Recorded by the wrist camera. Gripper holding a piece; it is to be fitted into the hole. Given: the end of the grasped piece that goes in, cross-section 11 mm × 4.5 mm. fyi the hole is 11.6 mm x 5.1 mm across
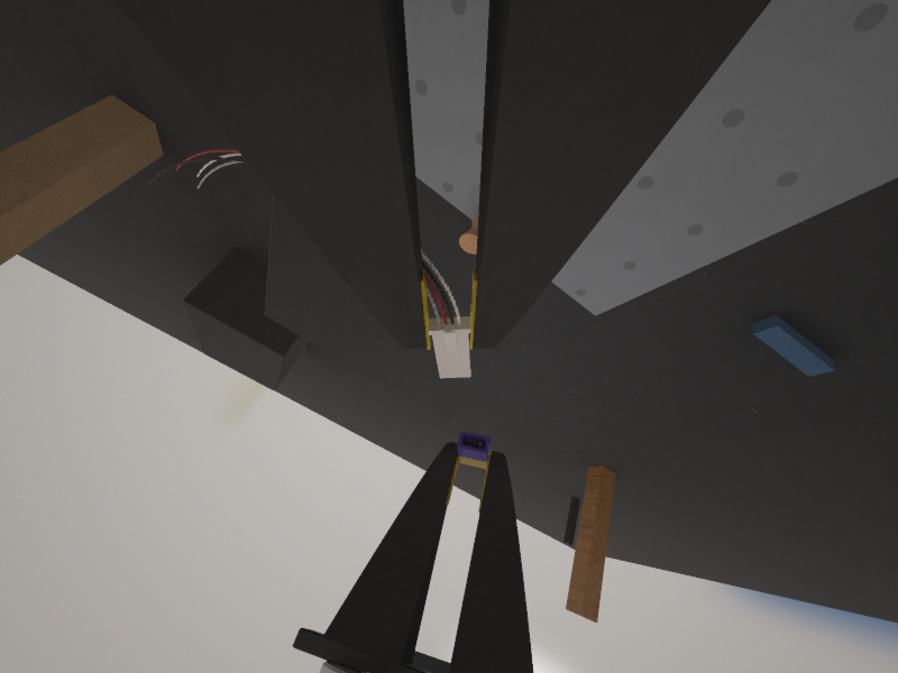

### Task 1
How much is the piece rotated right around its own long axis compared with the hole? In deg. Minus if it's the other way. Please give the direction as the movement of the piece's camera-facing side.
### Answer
14
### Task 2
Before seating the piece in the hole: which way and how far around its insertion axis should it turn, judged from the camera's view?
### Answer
clockwise 14°
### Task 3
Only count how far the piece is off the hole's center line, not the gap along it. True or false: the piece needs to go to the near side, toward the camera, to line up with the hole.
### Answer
True
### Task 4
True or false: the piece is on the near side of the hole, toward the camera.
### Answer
False
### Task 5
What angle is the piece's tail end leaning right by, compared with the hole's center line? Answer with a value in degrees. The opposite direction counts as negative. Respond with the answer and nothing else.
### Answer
0
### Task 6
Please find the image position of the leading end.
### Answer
[455, 372]
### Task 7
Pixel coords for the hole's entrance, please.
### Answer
[473, 441]
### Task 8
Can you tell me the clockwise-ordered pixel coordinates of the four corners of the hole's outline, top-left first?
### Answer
[463, 434], [486, 439], [484, 449], [460, 444]
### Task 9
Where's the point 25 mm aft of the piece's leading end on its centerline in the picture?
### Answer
[449, 328]
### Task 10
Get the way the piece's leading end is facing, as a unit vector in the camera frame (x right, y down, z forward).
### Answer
[0.08, 0.62, 0.78]
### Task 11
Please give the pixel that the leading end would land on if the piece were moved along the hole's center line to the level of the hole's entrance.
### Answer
[463, 436]
